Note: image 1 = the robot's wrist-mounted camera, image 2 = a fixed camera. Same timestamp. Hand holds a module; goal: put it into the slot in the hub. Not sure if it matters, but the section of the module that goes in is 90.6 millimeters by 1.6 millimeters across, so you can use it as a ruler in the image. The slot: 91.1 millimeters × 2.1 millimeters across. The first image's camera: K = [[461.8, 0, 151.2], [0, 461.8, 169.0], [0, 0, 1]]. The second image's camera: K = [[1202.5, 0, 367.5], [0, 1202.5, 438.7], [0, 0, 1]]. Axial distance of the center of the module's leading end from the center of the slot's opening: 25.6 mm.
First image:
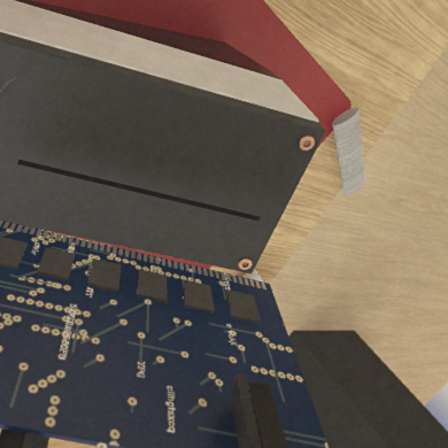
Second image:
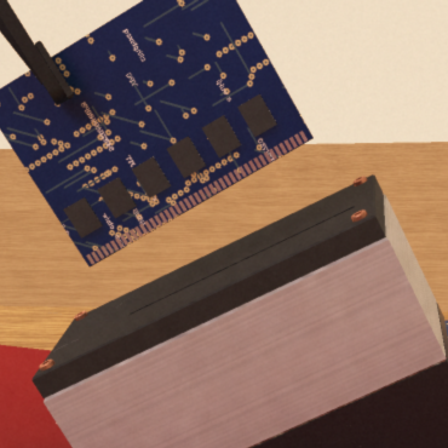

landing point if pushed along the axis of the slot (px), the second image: (235, 269)
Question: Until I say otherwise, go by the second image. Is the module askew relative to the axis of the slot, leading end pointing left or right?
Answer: right
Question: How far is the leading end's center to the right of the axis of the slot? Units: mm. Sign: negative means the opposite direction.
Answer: -3
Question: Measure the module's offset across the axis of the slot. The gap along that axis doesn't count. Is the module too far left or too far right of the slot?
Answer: left
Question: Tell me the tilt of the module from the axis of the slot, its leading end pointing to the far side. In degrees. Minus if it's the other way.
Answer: -4
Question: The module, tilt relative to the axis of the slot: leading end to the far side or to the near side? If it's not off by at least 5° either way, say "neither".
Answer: neither
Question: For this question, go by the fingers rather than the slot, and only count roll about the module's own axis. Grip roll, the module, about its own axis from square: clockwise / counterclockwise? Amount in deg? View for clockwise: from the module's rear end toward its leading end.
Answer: clockwise, 16°
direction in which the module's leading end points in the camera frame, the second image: [0.49, 0.82, 0.31]
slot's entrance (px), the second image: (239, 261)
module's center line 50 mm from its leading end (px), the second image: (119, 71)
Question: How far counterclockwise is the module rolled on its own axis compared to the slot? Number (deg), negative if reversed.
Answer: 1
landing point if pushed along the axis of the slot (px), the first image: (135, 209)
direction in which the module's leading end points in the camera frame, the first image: [0.00, -0.42, 0.91]
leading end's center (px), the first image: (136, 253)
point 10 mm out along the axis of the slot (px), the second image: (226, 236)
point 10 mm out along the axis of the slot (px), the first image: (145, 207)
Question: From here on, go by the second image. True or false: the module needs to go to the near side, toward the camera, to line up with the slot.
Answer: False
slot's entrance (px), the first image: (144, 191)
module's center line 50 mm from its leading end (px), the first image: (130, 385)
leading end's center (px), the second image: (199, 203)
